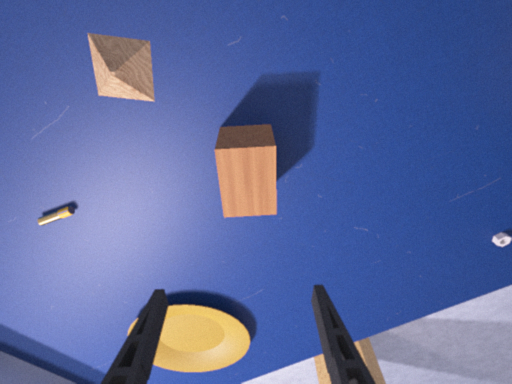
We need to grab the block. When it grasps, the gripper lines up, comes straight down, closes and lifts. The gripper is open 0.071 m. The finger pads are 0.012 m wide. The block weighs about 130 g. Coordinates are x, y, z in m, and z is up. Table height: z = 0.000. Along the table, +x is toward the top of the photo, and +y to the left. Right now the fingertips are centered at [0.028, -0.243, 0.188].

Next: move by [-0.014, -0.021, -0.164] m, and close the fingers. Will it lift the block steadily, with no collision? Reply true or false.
false

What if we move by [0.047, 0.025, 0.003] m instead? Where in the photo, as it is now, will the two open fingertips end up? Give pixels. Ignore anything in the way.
[77, 225] and [263, 222]

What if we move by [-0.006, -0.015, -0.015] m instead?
[202, 279] and [332, 276]
